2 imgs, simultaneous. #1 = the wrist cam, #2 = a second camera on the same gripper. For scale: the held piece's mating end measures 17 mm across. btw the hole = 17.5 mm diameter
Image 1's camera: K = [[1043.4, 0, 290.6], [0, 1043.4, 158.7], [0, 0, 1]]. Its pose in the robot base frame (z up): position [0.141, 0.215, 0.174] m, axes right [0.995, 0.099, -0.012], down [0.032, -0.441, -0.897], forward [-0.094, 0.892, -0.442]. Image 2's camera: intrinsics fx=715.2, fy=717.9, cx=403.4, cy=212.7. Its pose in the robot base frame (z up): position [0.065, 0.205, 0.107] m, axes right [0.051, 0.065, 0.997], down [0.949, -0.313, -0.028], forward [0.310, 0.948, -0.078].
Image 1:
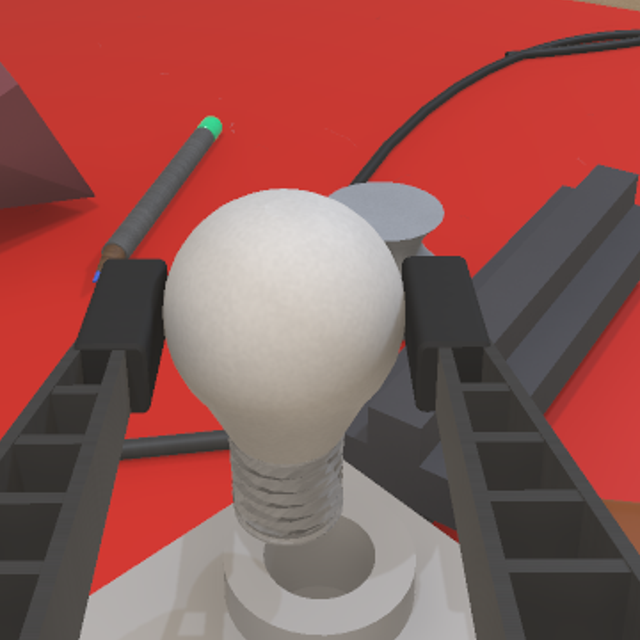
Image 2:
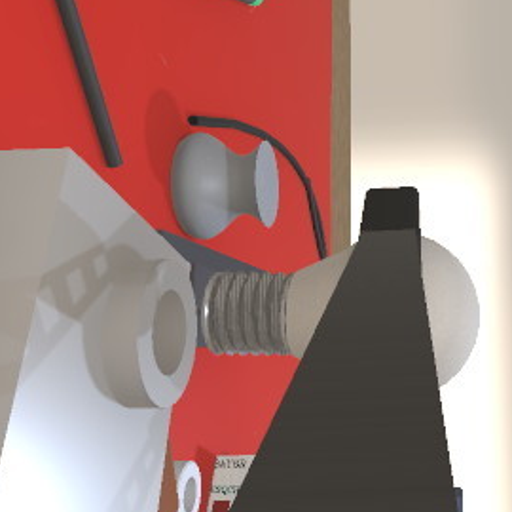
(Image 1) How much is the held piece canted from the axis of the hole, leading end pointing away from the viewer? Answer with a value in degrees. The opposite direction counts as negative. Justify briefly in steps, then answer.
If it were straight, the held piece would be seen about 45° from end-on
It's seen about 42° from end-on
Its back end leans 45 - 42 = 3° toward the viewer, so its leading end points away from the viewer
Answer: 3
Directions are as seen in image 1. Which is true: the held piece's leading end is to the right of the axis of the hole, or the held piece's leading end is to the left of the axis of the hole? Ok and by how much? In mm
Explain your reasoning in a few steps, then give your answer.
Leading end at [287, 504], hole at [319, 553]
Gap along the axis ≈ 10.7 mm
Pushed straight in, it lands at [288, 555]
Its miss has a component of 30.6 px to the left
Scale that way ≈ 6.4 px/mm
Offset = 30.6 / 6.4 = 4.8 mm
Answer: Left, 4.8 mm
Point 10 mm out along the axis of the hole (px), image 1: [319, 505]
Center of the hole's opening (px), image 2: [170, 332]
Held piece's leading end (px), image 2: [216, 312]
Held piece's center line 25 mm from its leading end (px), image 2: [337, 314]
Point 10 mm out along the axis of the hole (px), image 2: [217, 331]
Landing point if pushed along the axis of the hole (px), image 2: [165, 313]
